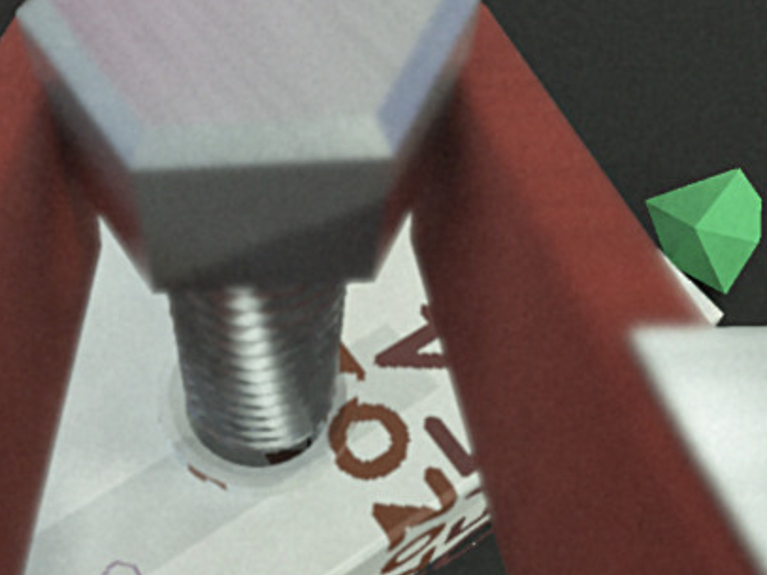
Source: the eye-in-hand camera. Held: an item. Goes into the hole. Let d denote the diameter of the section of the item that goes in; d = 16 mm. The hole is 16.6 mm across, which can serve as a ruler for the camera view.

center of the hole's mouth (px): (257, 390)
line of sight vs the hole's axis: 25°
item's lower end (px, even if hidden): (259, 382)
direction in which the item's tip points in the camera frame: [0.01, 0.59, 0.81]

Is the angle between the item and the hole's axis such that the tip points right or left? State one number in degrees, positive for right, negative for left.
1

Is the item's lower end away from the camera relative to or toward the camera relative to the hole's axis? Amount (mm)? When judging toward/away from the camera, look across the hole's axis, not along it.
toward, 3.8 mm
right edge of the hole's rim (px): (331, 390)

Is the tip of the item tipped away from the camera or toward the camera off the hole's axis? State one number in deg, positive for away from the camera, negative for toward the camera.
0
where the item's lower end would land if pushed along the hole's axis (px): (259, 421)
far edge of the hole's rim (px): (257, 324)
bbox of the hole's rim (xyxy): [184, 324, 331, 461]
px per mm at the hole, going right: 8.9
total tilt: 1°
